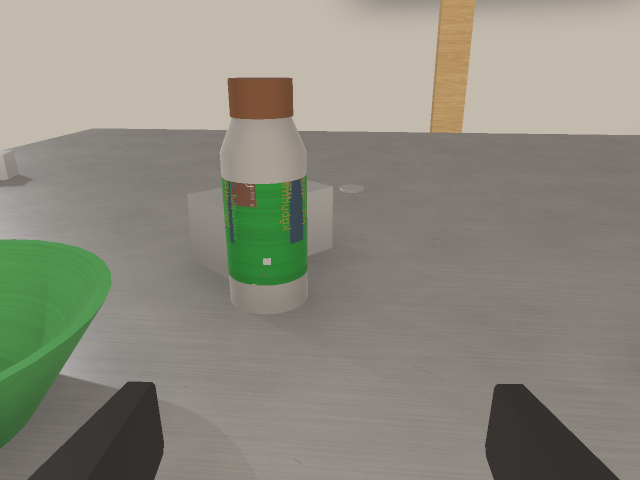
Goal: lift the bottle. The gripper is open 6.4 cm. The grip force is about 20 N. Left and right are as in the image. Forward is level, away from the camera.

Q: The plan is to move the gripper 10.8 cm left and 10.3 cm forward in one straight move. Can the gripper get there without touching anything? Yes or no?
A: No

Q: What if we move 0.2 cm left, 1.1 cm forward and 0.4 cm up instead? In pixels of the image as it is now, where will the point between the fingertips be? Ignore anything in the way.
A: (313, 365)

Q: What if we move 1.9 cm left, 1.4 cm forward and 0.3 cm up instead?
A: (238, 360)
